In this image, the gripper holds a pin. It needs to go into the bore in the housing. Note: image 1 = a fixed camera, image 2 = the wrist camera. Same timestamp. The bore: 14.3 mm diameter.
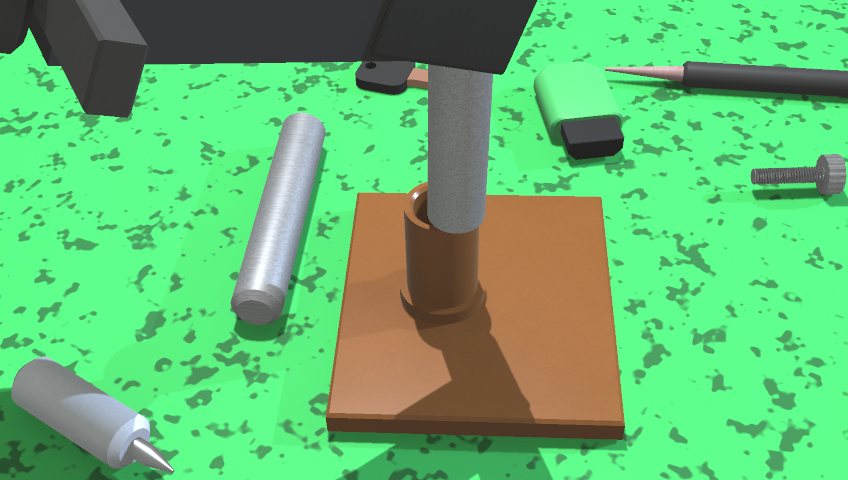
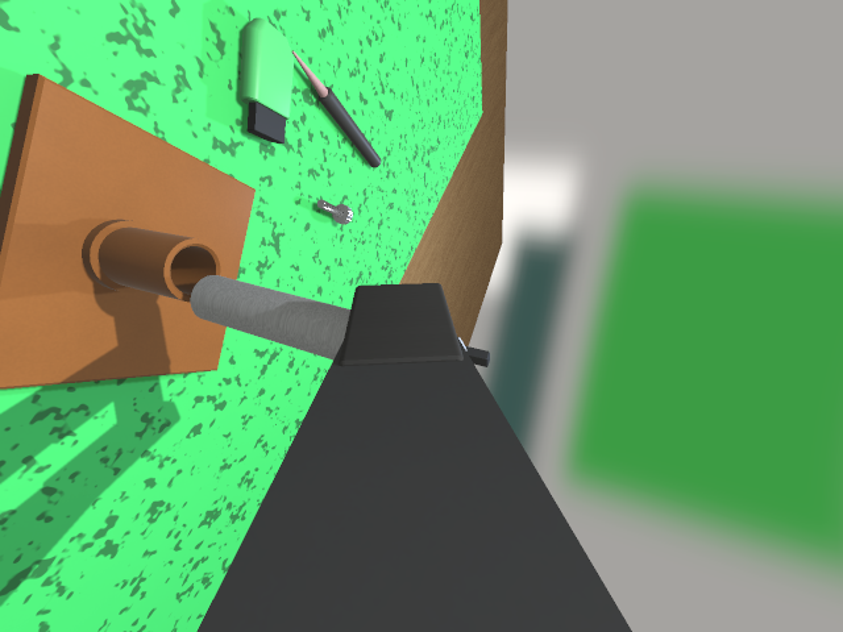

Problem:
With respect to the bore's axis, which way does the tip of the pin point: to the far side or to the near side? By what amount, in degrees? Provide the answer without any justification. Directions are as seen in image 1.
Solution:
1.9° to the far side
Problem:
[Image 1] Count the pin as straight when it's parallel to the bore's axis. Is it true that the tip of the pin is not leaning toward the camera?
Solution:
Yes
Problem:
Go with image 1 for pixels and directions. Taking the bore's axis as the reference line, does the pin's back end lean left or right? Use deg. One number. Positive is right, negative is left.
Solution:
1.3
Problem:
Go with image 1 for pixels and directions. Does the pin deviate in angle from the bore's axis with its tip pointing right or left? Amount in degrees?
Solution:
1.3° left
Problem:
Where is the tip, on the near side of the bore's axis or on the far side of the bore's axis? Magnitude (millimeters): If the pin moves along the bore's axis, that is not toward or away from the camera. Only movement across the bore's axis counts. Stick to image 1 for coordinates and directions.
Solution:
6.9 mm to the near side
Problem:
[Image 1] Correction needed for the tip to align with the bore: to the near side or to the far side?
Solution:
far side
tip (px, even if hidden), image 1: [456, 218]
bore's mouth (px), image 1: [441, 204]
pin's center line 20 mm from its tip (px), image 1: [457, 157]
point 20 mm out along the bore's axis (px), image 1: [440, 141]
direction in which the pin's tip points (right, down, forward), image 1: [0.00, 0.69, 0.72]
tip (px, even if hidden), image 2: [207, 296]
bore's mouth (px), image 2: [196, 271]
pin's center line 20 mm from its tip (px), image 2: [259, 311]
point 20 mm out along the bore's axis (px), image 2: [249, 282]
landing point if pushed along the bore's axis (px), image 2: [203, 295]
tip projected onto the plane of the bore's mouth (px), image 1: [456, 223]
